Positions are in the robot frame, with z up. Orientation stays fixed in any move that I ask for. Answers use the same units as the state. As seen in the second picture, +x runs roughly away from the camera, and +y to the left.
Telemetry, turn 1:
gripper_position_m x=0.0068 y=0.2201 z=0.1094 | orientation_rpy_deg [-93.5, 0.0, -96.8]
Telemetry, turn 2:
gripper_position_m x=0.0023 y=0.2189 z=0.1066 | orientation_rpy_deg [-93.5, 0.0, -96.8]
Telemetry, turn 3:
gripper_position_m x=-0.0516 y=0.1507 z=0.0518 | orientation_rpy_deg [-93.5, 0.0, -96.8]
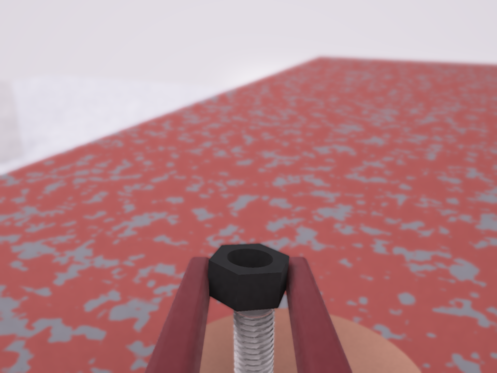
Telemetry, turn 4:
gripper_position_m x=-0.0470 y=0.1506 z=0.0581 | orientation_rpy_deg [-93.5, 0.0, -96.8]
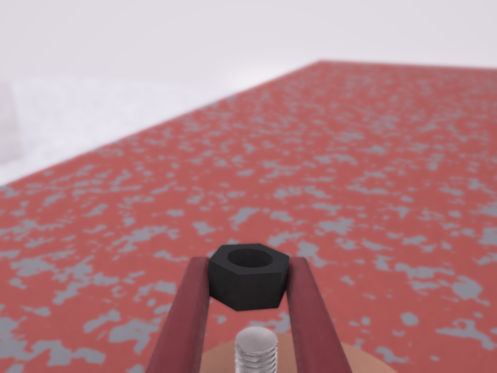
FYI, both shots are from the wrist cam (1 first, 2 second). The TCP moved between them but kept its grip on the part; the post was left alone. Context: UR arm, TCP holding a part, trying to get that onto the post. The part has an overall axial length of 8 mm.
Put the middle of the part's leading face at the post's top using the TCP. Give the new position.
x=-0.0486 y=0.1488 z=0.0468
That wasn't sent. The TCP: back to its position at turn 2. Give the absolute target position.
x=0.0023 y=0.2189 z=0.1066
